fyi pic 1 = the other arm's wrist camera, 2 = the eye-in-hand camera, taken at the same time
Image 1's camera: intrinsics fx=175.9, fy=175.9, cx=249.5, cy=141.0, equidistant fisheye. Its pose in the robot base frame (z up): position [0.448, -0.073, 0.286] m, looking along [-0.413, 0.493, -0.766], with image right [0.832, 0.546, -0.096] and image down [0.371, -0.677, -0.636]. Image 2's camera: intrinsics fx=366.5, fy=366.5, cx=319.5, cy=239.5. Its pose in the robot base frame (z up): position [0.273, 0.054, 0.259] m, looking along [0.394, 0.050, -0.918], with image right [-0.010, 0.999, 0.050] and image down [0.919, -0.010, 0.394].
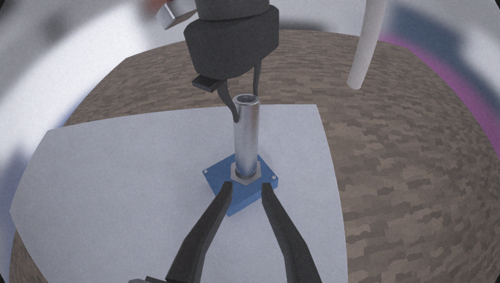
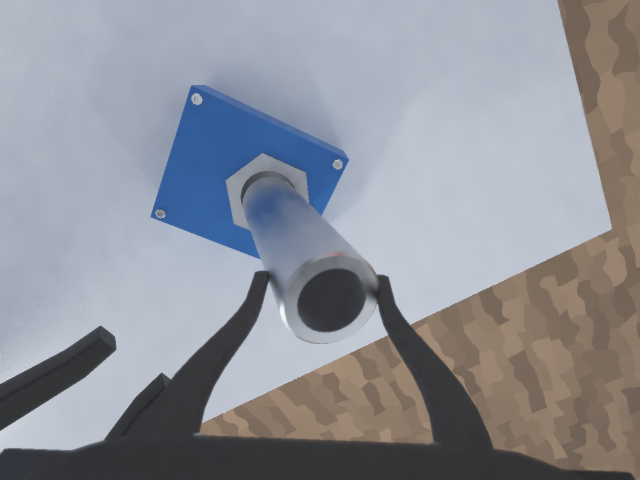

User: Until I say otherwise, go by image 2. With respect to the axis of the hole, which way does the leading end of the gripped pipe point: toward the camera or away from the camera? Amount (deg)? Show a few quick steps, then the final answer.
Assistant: Leading end at [270, 204]
50 mm back along its center line: [287, 230]
If it were straight, that would be at [263, 235]
The difference has a component of 9.1 px toward the camera
At about 1.88 px/mm, that's 9.1 / 1.88 = 4.8 mm
Its tail end leans asin(4.8 / 50) = 6° that way, so its leading end points away from the camera
Answer: 6° away
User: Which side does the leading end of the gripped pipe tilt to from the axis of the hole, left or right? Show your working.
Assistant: Leading end at [270, 204]
50 mm back along its center line: [287, 230]
If it were straight, that would be at [263, 235]
The difference has a component of 22.5 px right
At about 2.04 px/mm, that's 22.5 / 2.04 = 11.0 mm
Its tail end leans asin(11.0 / 50) = 13° that way, so its leading end points left
Answer: Left
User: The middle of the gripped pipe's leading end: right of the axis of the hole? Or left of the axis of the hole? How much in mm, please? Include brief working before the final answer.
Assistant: Leading end at [270, 204], hole at [269, 198]
Gap along the axis ≈ 7.0 mm
Pushed straight in, it lands at [271, 200]
Its miss has a component of 3.0 px right
Scale that way ≈ 1.6 px/mm
Offset = 3.0 / 1.6 = 1.9 mm
Answer: 1.9 mm right
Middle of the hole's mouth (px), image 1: [245, 170]
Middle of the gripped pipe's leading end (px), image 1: [246, 167]
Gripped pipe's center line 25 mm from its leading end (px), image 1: [246, 156]
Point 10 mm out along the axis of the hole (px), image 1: [244, 167]
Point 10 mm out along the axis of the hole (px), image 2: [267, 203]
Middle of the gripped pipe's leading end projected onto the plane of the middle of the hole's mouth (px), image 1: [246, 169]
